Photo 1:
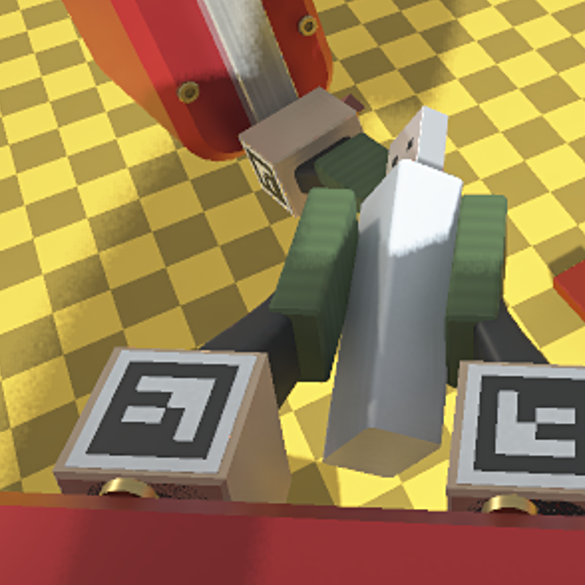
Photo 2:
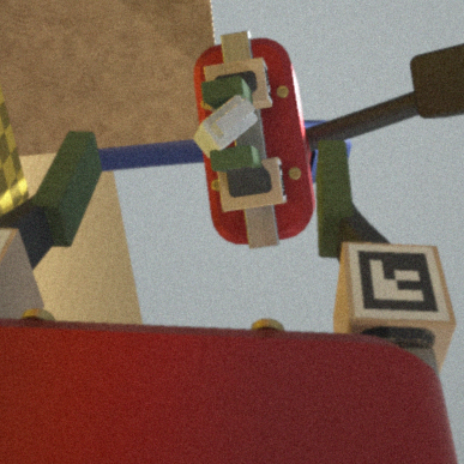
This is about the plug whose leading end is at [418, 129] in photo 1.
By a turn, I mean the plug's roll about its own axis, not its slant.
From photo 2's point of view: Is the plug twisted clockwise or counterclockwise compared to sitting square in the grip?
counterclockwise
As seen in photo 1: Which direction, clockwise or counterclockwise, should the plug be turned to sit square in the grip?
counterclockwise
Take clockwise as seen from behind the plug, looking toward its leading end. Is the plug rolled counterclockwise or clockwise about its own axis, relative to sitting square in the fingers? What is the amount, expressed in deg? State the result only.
clockwise, 32°
